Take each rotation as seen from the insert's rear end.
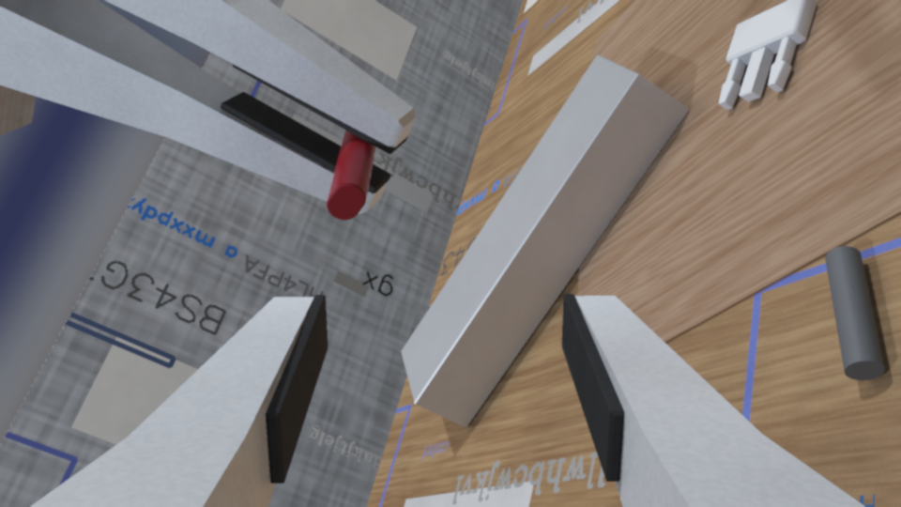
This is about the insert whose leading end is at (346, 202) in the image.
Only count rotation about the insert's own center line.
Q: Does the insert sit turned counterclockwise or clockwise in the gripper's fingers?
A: Counterclockwise
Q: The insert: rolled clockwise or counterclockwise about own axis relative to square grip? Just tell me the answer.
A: Counterclockwise
